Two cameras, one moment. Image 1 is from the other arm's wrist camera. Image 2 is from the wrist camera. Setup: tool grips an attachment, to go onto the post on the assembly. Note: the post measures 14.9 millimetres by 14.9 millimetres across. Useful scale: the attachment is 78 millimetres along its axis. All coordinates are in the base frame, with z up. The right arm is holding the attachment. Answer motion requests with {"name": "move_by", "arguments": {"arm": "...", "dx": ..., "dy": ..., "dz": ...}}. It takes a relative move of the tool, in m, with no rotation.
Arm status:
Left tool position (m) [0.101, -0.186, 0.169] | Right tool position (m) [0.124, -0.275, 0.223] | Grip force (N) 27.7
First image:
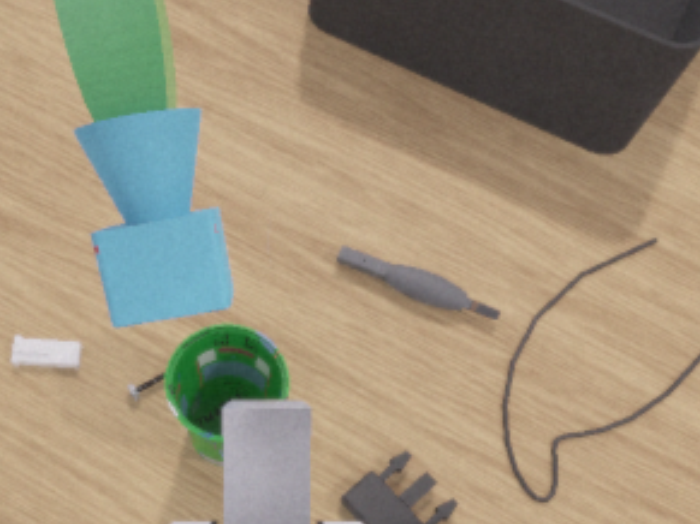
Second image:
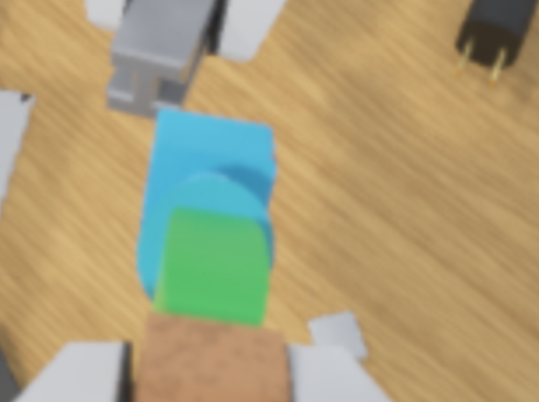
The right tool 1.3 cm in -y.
{"name": "move_by", "arguments": {"arm": "right", "dx": 0.000, "dy": -0.013, "dz": 0.000}}
